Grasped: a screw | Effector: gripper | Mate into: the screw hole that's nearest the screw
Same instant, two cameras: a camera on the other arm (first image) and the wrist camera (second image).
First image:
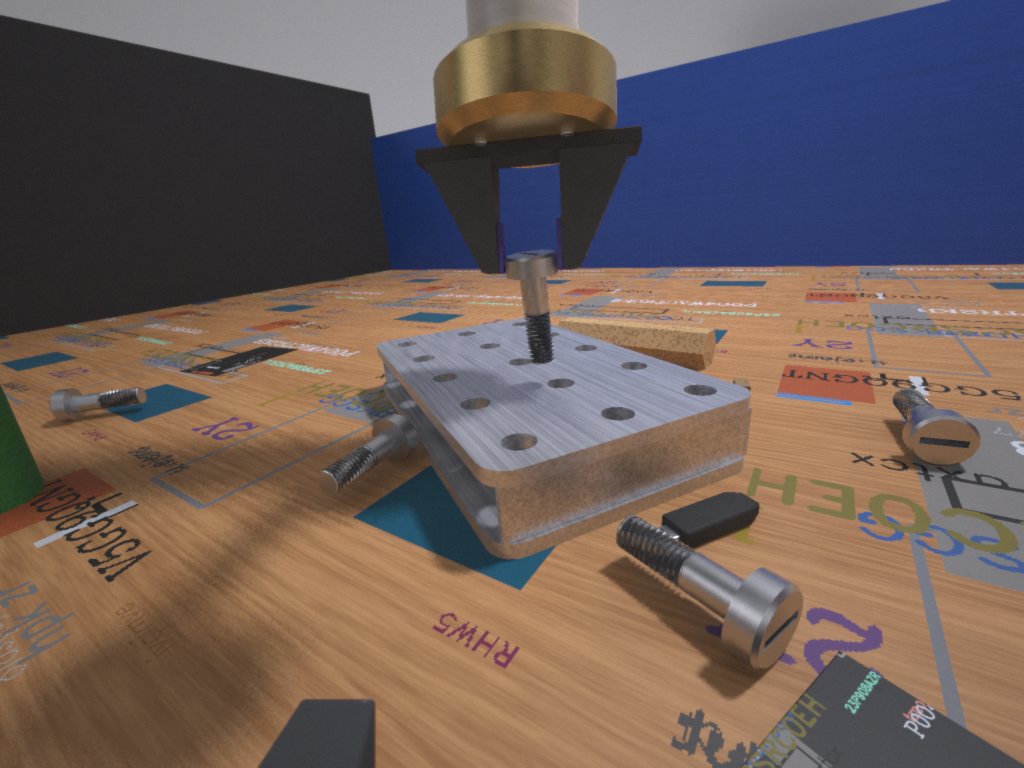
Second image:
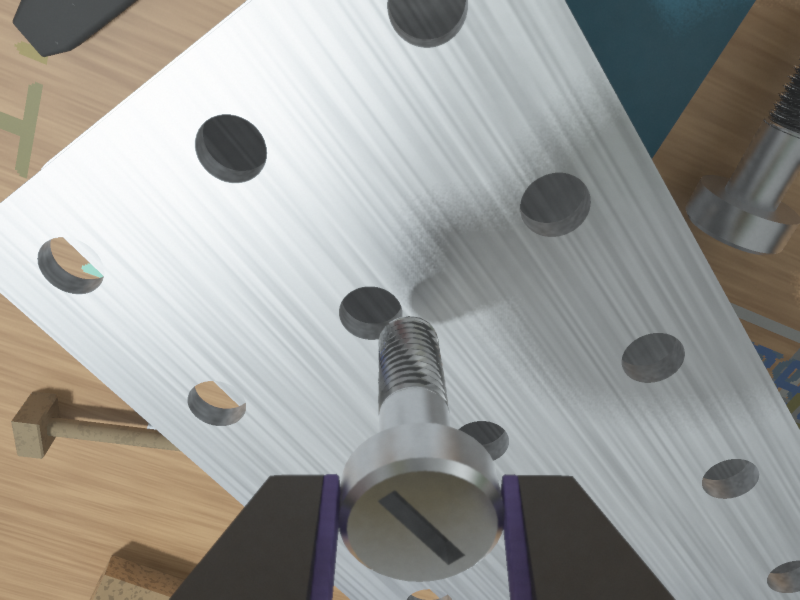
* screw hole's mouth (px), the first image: (560,383)
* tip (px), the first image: (542,360)
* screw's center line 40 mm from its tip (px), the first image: (532,275)
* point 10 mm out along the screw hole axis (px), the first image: (559,363)
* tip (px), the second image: (408,341)
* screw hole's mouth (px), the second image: (370,313)
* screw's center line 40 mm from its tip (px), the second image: (419,482)
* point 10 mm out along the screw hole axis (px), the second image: (368,341)
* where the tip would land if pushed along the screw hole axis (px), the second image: (409,308)
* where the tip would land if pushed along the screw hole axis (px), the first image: (543,384)
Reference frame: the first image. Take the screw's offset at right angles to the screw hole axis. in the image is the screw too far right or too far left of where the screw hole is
too far left
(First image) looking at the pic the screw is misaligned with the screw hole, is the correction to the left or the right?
to the right
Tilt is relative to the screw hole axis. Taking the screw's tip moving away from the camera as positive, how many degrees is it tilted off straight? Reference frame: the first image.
4°
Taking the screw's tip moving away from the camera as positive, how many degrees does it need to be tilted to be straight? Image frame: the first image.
-4°
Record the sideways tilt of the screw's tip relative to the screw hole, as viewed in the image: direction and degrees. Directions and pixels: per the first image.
Right, 3°
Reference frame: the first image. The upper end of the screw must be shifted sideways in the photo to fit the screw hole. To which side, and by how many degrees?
Right, 3°
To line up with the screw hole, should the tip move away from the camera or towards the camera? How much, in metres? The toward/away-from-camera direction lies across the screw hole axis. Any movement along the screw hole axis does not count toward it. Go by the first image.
away, 0.0005 m
